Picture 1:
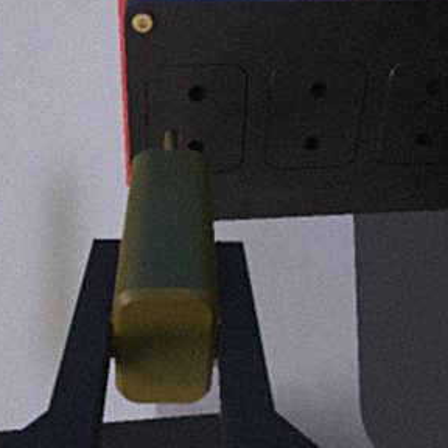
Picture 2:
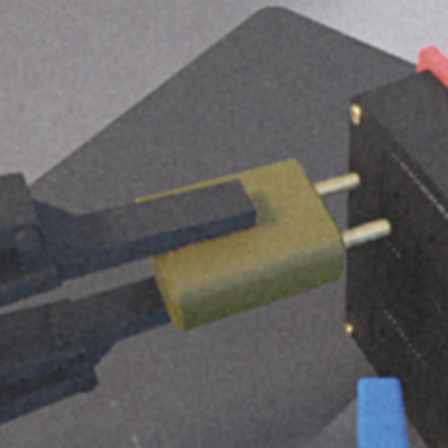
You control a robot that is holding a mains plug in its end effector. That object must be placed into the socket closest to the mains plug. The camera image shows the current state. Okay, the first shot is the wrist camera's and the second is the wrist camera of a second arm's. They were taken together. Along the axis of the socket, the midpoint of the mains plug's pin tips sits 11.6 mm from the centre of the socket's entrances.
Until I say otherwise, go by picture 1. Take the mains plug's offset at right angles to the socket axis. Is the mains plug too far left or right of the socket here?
left
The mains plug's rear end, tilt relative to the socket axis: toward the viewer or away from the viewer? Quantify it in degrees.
4° away
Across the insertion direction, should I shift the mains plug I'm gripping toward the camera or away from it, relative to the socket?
I should shift it toward the camera.
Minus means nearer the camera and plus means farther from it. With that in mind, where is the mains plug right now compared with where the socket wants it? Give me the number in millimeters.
+5.7 mm
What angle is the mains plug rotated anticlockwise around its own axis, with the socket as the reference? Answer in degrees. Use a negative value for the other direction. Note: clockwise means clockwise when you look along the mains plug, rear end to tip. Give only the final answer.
-2
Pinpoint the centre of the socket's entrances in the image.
[196, 121]
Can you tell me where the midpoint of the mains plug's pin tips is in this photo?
[171, 161]
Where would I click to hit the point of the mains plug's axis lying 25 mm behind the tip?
[169, 221]
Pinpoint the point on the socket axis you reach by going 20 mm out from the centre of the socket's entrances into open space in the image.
[203, 156]
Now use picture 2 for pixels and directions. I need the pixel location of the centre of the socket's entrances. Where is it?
[416, 222]
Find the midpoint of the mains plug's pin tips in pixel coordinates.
[371, 202]
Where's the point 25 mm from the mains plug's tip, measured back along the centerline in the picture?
[290, 226]
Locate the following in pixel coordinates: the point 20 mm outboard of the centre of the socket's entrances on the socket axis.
[358, 248]
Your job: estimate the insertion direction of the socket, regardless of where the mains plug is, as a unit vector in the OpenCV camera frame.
[0.85, -0.40, 0.33]
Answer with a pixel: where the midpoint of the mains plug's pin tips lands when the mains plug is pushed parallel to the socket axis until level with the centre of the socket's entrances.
[406, 187]
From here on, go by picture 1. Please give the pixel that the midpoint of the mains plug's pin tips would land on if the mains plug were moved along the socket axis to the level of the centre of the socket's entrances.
[169, 141]
